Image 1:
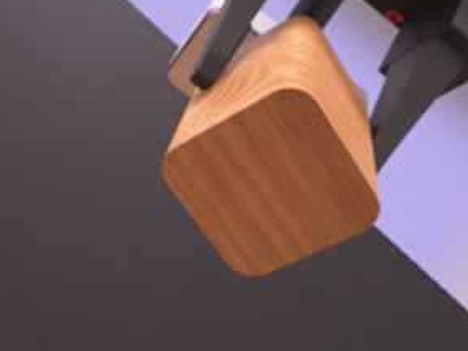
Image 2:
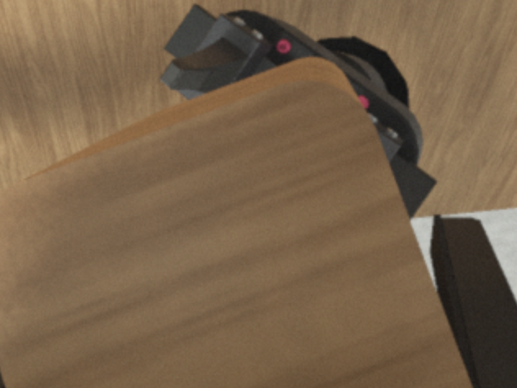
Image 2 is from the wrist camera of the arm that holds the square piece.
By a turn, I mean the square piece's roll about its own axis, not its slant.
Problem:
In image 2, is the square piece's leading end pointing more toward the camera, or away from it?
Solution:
away
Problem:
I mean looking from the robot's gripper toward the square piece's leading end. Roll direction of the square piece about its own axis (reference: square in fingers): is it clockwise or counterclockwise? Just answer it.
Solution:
counterclockwise
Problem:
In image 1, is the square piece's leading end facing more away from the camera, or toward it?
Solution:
toward
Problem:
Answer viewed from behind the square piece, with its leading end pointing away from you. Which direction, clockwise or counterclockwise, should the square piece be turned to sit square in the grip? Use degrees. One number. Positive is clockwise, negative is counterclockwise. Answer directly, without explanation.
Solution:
19
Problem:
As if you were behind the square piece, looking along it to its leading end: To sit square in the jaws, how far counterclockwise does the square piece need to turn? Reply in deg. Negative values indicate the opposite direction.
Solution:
-19
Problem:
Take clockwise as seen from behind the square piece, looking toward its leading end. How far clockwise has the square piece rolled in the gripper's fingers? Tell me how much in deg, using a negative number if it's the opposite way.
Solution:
-19
